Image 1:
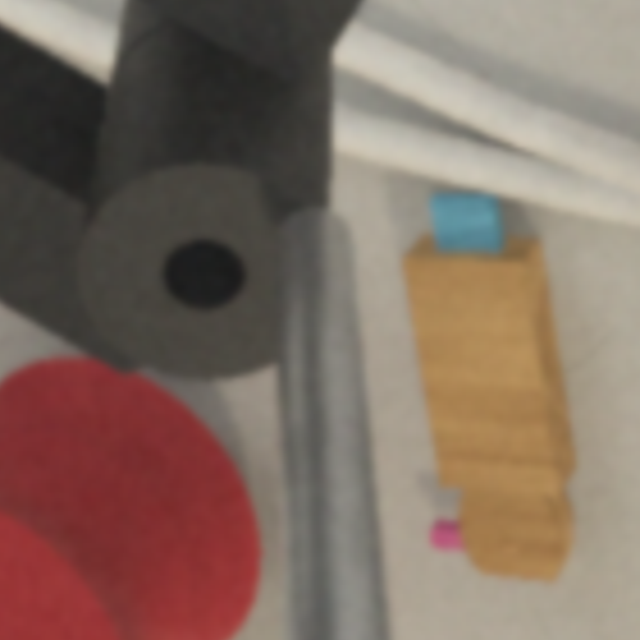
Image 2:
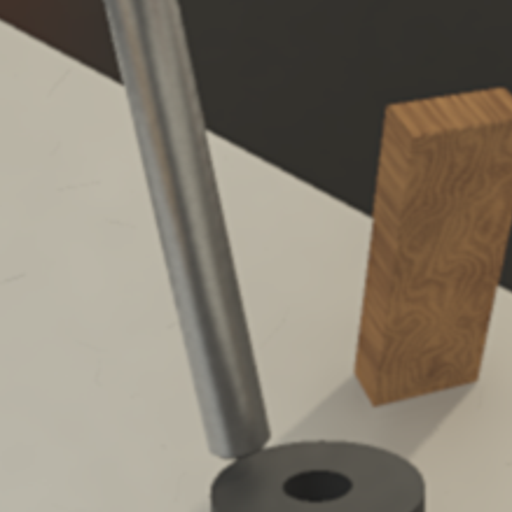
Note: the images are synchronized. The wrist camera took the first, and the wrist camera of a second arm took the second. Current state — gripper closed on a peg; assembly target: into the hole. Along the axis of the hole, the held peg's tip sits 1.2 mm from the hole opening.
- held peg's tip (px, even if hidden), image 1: (314, 242)
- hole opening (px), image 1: (204, 274)
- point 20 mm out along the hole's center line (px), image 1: (185, 477)
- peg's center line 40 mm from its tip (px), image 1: (334, 597)
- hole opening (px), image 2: (317, 485)
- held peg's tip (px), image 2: (240, 446)
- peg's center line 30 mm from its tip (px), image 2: (161, 93)
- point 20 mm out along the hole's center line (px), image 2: (310, 238)
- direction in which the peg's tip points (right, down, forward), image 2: [0.18, 0.96, 0.22]
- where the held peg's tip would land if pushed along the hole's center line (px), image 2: (241, 460)
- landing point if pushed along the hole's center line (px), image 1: (314, 232)
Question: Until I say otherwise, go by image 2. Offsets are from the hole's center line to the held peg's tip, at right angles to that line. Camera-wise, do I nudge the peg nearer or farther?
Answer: nearer
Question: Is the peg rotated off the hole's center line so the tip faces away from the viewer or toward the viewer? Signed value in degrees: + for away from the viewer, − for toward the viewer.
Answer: 2
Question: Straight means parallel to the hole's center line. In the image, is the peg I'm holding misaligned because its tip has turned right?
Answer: Yes
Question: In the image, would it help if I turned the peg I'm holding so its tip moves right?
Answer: No
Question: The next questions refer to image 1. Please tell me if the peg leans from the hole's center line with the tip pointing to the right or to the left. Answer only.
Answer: left
